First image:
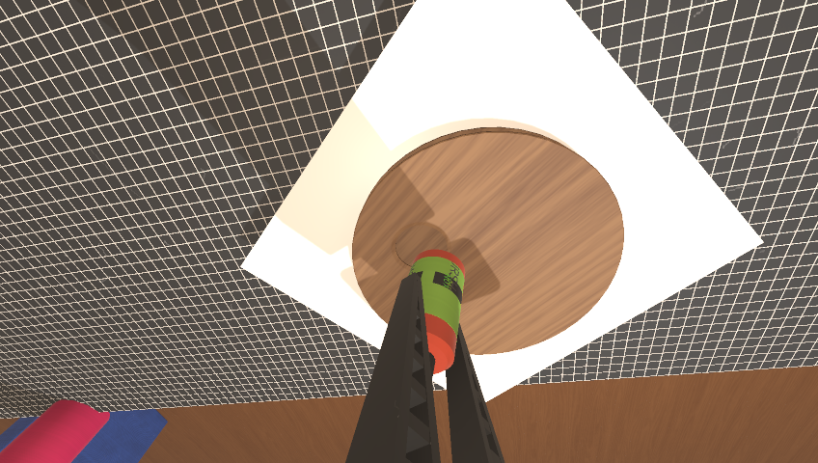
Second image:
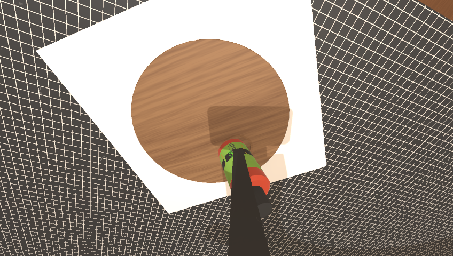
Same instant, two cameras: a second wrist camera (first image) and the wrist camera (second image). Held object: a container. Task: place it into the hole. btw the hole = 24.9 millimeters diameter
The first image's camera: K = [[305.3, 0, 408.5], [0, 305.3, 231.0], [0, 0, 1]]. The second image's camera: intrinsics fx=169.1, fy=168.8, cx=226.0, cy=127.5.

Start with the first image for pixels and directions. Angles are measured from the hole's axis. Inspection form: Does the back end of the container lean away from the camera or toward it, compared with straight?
The back end leans 6° away from the camera.

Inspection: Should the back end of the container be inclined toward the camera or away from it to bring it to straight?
The back end should be inclined 6° toward the camera.
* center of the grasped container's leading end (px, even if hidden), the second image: (231, 150)

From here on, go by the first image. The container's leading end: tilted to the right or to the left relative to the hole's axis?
right

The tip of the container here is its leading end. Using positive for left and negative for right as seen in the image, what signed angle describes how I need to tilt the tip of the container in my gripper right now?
10°
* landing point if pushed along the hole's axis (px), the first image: (438, 253)
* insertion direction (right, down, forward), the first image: [0.07, -0.49, 0.87]
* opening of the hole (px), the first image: (421, 248)
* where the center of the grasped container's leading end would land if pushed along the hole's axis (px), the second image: (230, 142)
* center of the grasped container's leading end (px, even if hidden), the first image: (439, 267)
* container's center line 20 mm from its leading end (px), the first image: (431, 300)
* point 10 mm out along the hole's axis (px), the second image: (238, 155)
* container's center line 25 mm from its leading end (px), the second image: (241, 170)

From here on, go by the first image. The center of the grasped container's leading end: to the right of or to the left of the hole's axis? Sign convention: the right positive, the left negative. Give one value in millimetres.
8.4

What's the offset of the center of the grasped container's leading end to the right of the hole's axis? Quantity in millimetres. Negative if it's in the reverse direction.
8.4

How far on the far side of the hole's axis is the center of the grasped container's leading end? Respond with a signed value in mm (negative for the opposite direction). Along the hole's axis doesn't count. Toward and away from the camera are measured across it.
2.7

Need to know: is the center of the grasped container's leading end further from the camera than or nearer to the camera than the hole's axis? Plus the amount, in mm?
2.7 mm further
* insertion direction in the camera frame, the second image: [-0.06, -0.46, 0.89]
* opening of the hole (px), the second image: (236, 148)

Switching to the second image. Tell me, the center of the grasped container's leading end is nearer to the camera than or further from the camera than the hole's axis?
nearer
